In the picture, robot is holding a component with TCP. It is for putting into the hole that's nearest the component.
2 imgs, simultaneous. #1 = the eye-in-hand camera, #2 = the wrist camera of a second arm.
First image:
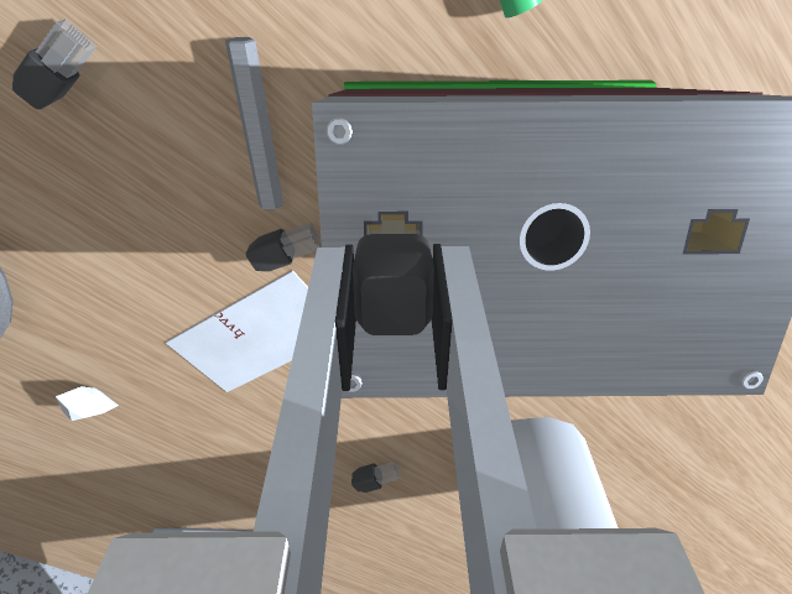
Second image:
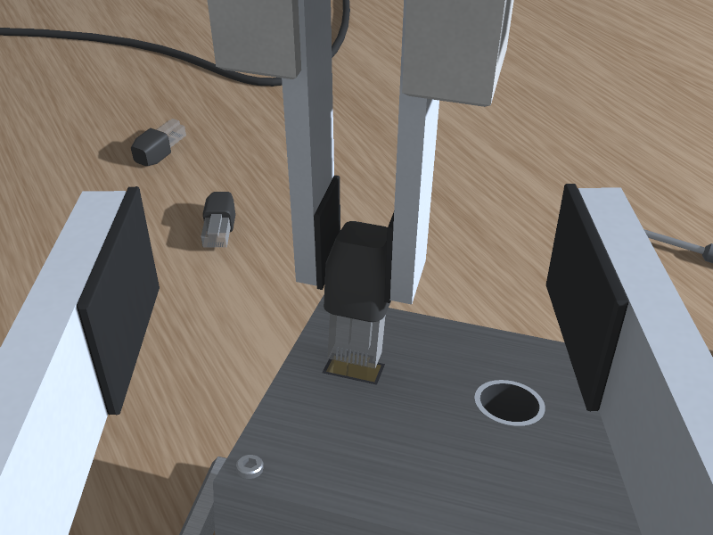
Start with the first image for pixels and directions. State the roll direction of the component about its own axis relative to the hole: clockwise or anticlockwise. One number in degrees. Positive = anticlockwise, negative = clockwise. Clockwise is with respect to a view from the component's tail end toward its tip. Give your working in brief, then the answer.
Across its tip, its midline runs from (367, 244) to (419, 243)
Matched to the hole, that would run from (367, 244) to (419, 243)
So it's rolled about 0°
Answer: 0
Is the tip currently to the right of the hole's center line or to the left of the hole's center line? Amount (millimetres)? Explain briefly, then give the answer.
Tip at (393, 244), hole at (393, 238)
Gap along the axis ≈ 3.7 mm
Pushed straight in, it lands at (393, 239)
Its miss has a component of 0.0 px to the left
Scale that way ≈ 4.33 px/mm
Offset = 0.0 / 4.33 = 0.0 mm
Answer: 0.0 mm
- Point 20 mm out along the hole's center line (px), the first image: (393, 269)
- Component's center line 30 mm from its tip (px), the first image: (393, 299)
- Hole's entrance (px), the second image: (353, 368)
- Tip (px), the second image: (354, 356)
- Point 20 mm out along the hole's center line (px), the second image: (359, 298)
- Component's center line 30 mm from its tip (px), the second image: (363, 245)
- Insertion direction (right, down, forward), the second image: [-0.06, 0.86, 0.50]
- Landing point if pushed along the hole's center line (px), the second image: (353, 368)
